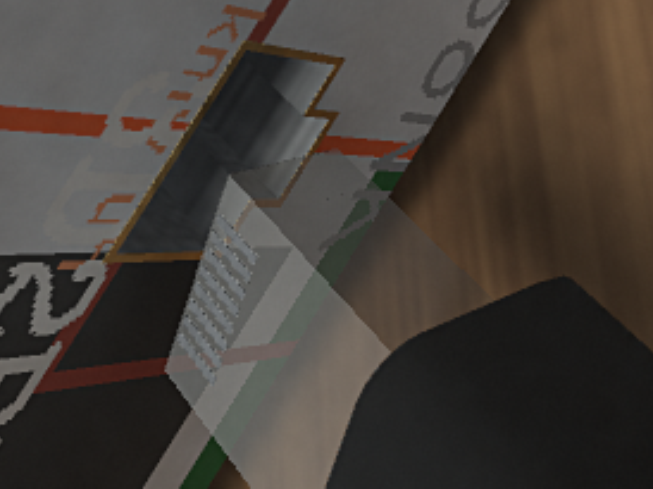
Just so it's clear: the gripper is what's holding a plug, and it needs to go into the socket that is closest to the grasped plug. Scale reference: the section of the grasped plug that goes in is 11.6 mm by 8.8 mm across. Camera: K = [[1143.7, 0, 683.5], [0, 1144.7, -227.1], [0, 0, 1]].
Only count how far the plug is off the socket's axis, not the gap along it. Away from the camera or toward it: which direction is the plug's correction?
Toward the camera.
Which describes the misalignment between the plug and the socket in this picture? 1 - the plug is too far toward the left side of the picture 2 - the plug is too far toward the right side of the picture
1
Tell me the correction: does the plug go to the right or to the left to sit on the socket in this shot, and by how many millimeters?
To the right, 2.4 millimeters
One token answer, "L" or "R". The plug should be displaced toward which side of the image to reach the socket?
R
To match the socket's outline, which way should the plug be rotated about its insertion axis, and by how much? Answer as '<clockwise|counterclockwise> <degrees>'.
clockwise 18
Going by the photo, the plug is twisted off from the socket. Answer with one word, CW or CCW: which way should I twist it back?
CW
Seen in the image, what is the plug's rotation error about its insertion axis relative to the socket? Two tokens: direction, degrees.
anticlockwise 18
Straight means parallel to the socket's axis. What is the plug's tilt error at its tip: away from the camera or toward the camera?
The tip is off by 3° away from the camera.
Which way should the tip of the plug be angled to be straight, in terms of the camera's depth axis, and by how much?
Toward the camera, 3°
